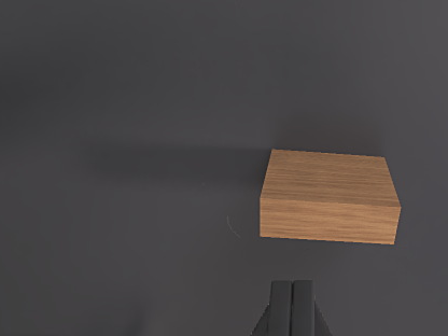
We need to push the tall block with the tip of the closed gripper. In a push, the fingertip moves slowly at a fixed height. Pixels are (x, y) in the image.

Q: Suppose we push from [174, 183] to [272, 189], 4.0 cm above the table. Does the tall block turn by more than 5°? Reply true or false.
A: false
